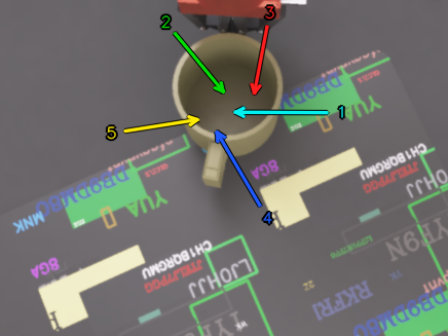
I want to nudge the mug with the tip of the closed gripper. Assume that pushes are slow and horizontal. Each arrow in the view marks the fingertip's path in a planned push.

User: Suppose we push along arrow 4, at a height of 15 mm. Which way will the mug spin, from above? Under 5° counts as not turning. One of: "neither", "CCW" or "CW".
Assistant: CW
